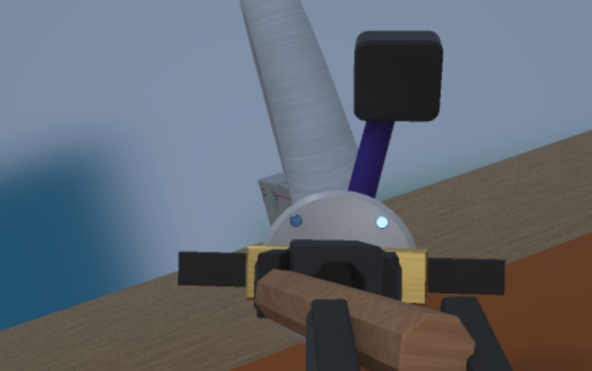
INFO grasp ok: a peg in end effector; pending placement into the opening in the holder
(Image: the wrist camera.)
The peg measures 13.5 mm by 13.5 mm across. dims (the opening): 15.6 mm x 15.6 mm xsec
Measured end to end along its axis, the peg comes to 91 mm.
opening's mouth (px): (338,290)
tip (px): (278,294)
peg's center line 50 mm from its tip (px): (344,319)
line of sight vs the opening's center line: 8°
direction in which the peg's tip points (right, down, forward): [-0.29, -0.02, 0.96]
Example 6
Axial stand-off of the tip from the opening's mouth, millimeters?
Can't tell exactly when looking along the axis: probably 0 to 7 mm. A side view would settle it.
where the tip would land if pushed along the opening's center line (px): (278,292)
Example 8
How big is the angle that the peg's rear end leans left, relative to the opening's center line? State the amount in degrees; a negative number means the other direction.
-16
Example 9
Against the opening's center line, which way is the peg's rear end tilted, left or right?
right
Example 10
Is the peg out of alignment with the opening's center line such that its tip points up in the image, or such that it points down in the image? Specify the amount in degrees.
up, 1°
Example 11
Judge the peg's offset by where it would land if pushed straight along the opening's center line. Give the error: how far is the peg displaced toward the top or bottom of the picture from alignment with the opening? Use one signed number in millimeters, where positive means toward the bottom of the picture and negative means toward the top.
+1 mm
